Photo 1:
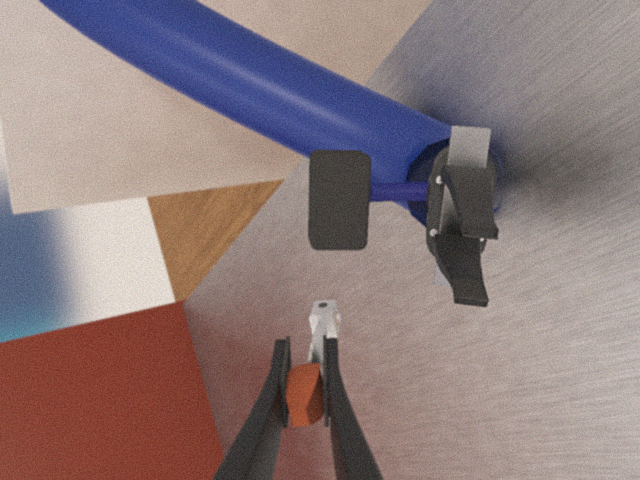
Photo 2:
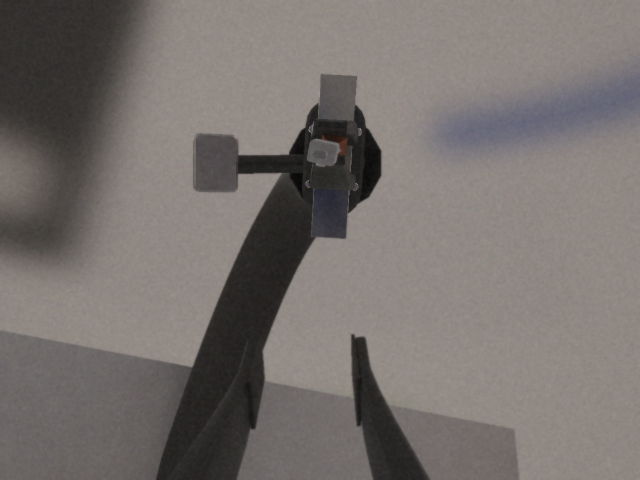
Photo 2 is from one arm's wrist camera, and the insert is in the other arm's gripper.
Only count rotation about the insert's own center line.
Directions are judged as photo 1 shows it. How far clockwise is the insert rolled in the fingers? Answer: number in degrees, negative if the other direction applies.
-9
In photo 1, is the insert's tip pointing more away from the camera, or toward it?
away
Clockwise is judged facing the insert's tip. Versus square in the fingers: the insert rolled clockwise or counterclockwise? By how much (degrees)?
9° clockwise
